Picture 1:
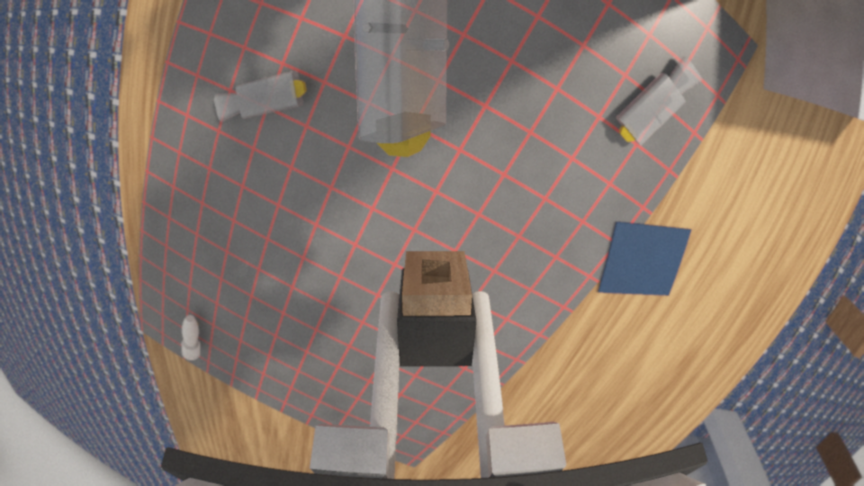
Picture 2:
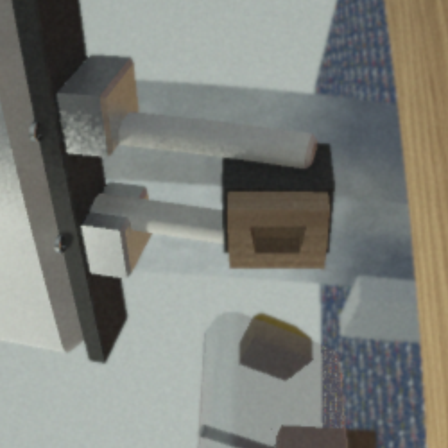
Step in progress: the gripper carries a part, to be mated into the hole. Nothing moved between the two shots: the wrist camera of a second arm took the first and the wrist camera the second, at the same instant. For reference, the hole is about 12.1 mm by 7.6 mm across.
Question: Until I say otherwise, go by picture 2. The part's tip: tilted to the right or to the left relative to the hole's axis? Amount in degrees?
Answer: 0 degrees
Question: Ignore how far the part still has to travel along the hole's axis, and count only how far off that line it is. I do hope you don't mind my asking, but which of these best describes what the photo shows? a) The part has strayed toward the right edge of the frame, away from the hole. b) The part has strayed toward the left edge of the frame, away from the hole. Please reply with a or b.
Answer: b
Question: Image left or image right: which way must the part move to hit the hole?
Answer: Image right
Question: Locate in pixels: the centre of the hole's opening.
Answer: [277, 240]
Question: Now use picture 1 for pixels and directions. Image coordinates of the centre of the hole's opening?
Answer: [436, 271]
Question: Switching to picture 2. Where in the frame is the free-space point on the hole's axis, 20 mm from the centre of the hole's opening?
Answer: [279, 306]
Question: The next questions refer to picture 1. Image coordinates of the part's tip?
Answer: [405, 152]
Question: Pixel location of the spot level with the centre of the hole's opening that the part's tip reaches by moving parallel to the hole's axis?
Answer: [408, 274]
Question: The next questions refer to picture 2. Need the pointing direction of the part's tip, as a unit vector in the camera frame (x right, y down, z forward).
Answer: [0.00, -0.79, 0.61]
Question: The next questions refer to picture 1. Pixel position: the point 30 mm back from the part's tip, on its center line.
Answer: [404, 17]
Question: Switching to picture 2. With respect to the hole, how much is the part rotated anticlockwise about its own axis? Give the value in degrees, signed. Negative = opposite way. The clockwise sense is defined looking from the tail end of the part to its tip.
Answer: -29
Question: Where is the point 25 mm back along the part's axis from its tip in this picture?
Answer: [274, 441]
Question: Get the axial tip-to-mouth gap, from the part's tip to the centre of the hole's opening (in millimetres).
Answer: 32 mm
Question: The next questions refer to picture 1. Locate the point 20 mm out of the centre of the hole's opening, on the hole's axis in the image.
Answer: [437, 200]
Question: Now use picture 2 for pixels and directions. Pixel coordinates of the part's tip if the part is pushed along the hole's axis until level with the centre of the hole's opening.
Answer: [270, 214]
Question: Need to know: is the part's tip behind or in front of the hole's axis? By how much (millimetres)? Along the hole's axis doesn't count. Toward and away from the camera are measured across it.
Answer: In front, 7 mm
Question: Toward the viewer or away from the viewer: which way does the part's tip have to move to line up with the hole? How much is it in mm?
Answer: Away, 7 mm
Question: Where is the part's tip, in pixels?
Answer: [272, 326]
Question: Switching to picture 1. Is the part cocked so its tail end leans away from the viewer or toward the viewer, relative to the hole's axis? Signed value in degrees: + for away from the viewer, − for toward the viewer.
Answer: 0
